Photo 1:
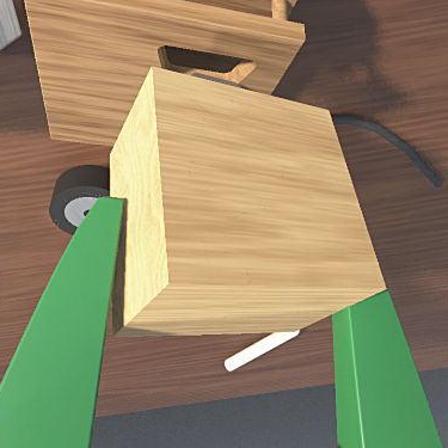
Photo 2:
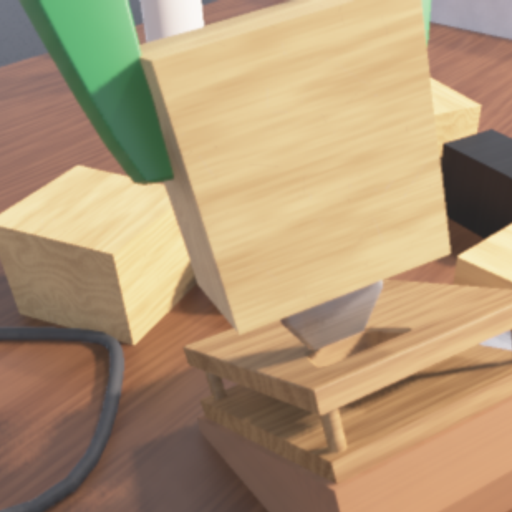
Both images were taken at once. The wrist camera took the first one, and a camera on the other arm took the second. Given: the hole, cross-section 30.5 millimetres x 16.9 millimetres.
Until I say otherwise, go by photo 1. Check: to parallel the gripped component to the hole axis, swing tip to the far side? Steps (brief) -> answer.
If it were straight, the gripped component would be seen about 55° from end-on
It's seen about 48° from end-on
Its rear end leans 55 - 48 = 7° to the near side, so its tip points to the far side
Final answer: No
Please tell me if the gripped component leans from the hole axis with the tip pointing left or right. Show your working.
Tip at (210,86)
50 mm back along its center line: (231,217)
If it were straight, that would be at (206,227)
The difference has a component of 23.5 px right
At about 3.45 px/mm, that's 23.5 / 3.45 = 6.8 mm
Its rear end leans asin(6.8 / 50) = 8° that way, so its tip points left
Final answer: Left
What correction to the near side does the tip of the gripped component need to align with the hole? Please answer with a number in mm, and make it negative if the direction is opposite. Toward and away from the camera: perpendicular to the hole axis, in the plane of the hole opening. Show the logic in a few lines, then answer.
Photo 1: tip at (210,86), hole at (203,70)
Photo 2: tip at (332,335), hole at (352,343)
Let g be the gap along the axis, d the offset away from photo 1's camera, and s the offset to the right in photo 1
s ≈ 2.4 mm
In photo 1 it looks 5.2 mm out along the axis: 0.8 g + 0.6 d - 0.01 s = 5.2
In photo 2 it looks -4.9 mm across the axis (right is positive): -0.68 d - 0.73 s = -4.9
Solving: g = 3.1 mm, d = 4.6 mm
Final answer: +4.6
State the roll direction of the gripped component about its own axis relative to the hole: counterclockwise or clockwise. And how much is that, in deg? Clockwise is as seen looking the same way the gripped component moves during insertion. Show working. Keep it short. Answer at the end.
Across its tip, its midline runs from (188,81) to (231,91)
Matched to the hole, that would run from (186,84) to (233,88)
So it's rolled about 13° clockwise
Final answer: Clockwise, 13°
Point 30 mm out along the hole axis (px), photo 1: (201,150)
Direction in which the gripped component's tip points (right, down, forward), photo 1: [-0.13, -0.84, 0.52]
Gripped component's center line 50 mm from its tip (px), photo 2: (289,150)
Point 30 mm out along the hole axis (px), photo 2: (329,235)
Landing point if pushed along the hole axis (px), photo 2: (334,345)
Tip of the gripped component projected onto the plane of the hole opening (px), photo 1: (210,79)
